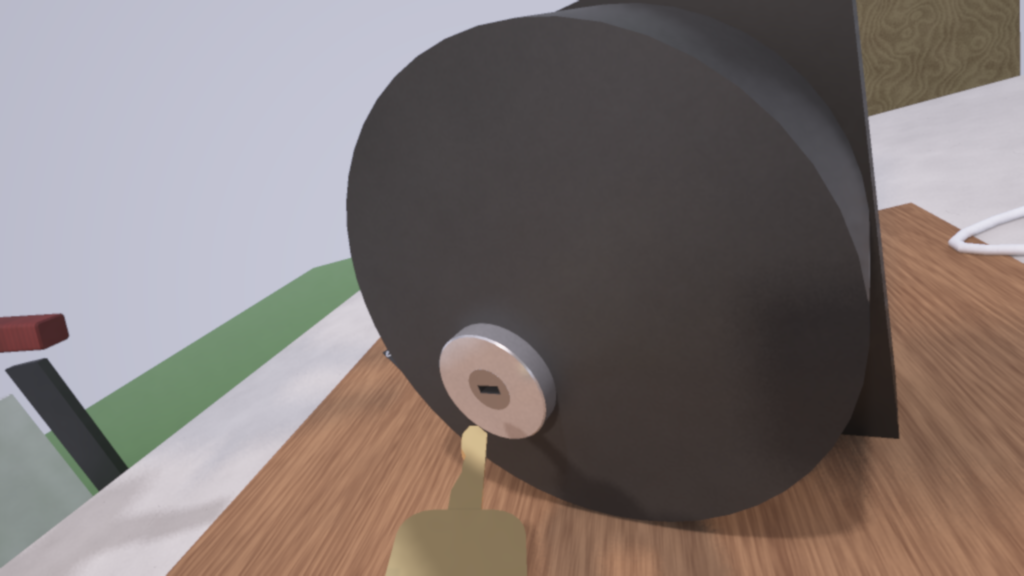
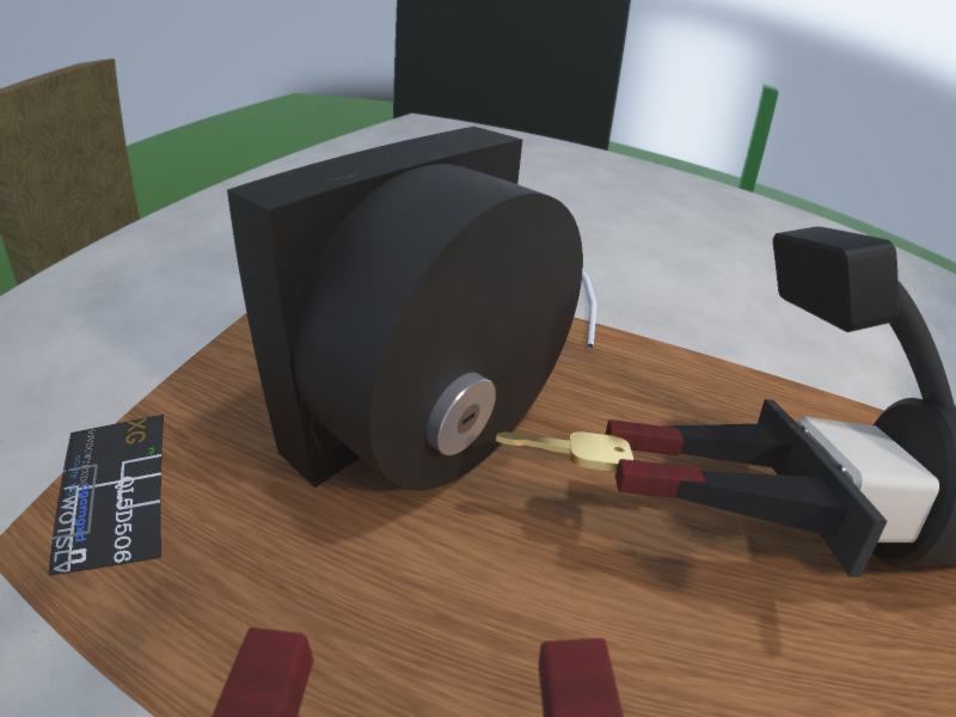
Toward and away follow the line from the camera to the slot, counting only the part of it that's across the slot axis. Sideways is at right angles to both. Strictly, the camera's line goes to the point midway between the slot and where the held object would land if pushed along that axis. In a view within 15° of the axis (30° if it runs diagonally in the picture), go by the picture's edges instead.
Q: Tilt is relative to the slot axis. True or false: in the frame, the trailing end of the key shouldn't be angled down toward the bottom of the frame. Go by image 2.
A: False
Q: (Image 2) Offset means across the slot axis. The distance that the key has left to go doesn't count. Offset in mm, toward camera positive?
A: -3.6 mm
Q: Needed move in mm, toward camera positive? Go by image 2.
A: 3.6 mm
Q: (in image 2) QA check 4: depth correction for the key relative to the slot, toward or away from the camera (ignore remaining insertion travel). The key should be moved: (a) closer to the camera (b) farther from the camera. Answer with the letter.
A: a
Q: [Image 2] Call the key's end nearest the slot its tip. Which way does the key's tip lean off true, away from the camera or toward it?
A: Toward
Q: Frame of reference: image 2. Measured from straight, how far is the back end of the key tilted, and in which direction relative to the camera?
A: 22°, away from the camera
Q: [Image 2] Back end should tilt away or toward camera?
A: toward
